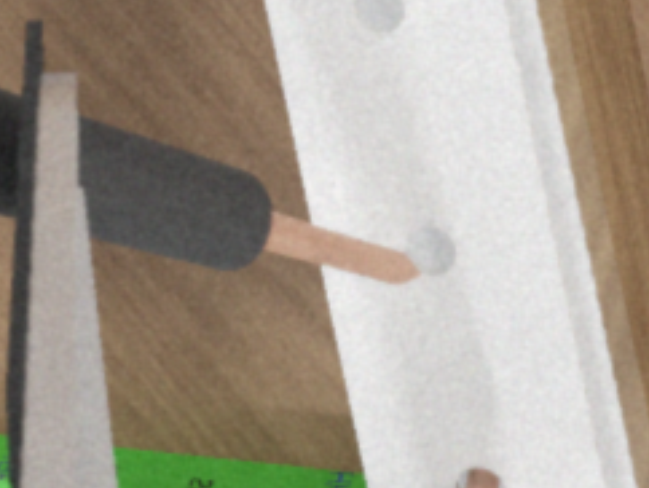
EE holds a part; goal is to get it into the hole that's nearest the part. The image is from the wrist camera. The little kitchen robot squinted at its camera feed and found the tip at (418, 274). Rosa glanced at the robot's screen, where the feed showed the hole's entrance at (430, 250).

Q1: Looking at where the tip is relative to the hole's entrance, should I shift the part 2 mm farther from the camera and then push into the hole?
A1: No. That move goes the wrong way. Swing the part's back end 26° right and 22° farther from the camera, pivoting on its tip. Shift the part 2 mm closer to the camera. Then push it straight in.
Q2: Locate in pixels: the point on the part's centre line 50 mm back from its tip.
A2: (175, 203)
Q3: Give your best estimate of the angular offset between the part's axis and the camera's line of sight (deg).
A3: 27°
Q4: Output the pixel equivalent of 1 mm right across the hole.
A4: 9.2
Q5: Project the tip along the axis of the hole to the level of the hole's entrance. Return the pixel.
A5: (421, 265)
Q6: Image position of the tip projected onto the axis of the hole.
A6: (427, 260)
